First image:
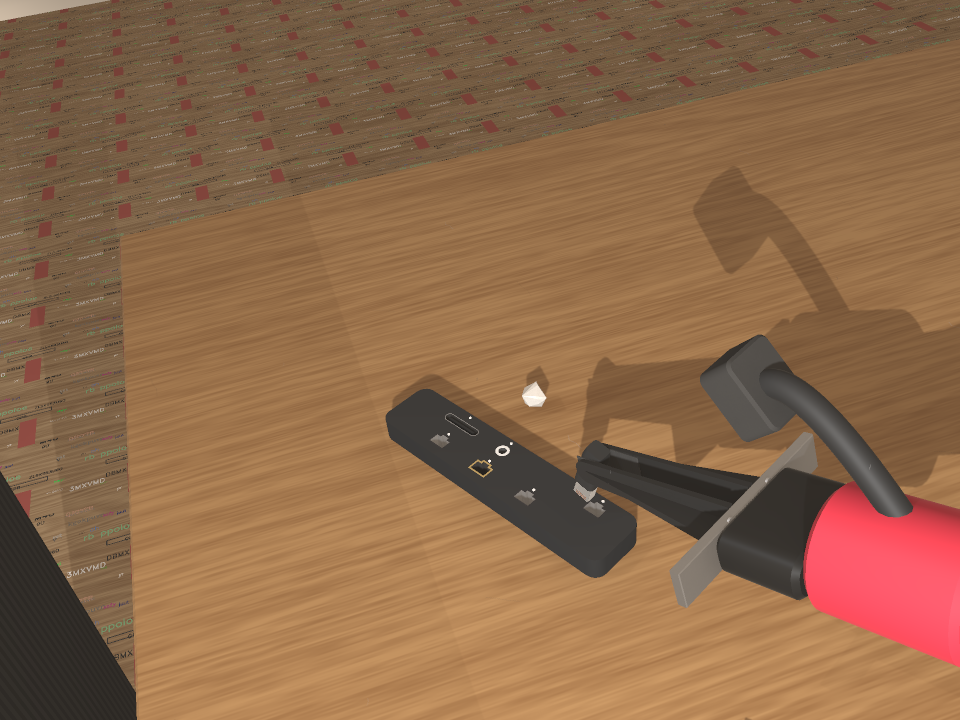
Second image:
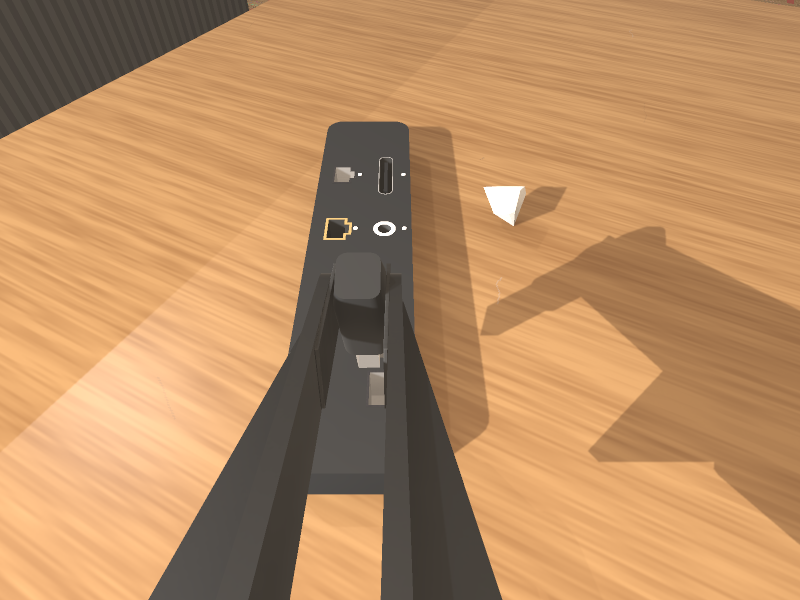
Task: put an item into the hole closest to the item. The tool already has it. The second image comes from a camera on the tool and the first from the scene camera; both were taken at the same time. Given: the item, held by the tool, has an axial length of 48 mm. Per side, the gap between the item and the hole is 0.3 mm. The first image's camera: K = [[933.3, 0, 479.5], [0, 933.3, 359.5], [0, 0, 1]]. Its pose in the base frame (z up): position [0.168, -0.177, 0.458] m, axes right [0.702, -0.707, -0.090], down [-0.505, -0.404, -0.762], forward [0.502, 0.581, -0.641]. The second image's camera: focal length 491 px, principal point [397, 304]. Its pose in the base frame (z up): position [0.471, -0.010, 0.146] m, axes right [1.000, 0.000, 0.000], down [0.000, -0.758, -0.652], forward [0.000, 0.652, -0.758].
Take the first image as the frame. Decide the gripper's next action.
Swing the item's tail end 11° left and 10° farther from the camera, pivoting on its leading end. Move the item 6 mm right and 1 mm closer to the camera. Then slide it straight in.
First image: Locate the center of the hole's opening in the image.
[594, 509]
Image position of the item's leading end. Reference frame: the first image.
[583, 493]
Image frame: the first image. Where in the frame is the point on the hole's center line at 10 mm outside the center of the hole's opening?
[594, 498]
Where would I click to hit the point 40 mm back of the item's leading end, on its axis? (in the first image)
[595, 457]
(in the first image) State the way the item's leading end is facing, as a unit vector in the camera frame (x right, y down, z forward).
[-0.09, 0.63, 0.77]
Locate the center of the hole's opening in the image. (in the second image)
[380, 388]
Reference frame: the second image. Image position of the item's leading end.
[369, 350]
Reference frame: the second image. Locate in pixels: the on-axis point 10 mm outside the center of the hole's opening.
[379, 371]
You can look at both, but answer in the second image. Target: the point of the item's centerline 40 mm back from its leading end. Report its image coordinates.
[360, 292]
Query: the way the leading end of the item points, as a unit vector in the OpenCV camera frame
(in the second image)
[0.01, 0.44, 0.90]
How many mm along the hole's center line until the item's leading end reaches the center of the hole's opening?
13 mm
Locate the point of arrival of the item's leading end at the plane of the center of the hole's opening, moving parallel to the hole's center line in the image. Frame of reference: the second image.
[371, 373]
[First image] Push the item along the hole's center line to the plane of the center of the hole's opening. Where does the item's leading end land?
[584, 507]
